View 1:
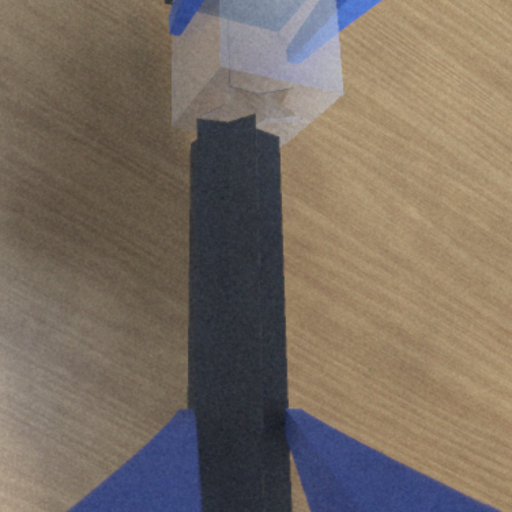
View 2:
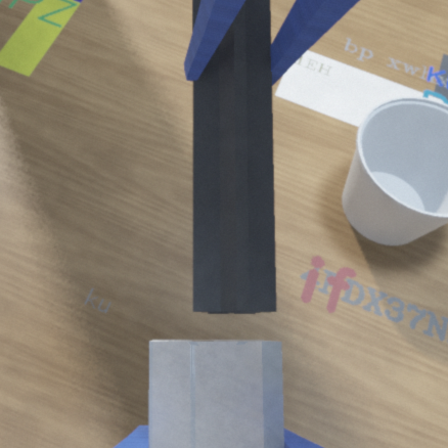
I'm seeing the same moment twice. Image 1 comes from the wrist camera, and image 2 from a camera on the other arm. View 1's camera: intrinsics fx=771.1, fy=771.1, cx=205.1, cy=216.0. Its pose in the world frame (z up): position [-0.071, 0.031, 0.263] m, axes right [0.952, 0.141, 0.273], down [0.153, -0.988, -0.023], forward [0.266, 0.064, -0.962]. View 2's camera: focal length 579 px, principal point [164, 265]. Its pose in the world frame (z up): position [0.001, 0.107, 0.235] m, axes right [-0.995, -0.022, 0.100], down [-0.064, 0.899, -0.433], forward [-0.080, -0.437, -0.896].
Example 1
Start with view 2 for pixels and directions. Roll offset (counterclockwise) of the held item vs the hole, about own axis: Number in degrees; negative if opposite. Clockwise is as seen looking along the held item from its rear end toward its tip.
16
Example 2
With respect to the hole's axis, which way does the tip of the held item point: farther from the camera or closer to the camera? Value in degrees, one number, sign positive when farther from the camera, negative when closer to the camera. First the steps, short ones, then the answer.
If it were straight, the held item would be seen about 92° from end-on
It's seen about 93° from end-on
Its rear end leans 93 - 92 = 1° farther from the camera, so its tip points closer to the camera
=> -1
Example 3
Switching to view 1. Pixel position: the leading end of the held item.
[232, 133]
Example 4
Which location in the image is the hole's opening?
[254, 110]
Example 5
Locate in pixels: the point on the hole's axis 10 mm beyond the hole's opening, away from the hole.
[255, 153]
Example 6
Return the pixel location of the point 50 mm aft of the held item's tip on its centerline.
[234, 381]
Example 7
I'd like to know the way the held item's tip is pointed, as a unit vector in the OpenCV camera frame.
[0.00, -0.94, 0.35]
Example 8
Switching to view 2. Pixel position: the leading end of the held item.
[233, 312]
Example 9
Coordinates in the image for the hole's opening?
[210, 340]
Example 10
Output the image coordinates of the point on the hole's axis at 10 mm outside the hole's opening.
[210, 297]
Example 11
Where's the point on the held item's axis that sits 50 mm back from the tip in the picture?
[231, 104]
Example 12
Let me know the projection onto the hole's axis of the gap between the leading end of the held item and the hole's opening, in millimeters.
6.5 mm
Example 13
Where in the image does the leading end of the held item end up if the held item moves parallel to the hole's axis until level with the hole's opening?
[234, 340]
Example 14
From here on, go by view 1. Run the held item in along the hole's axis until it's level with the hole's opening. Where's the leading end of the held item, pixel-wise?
[231, 105]
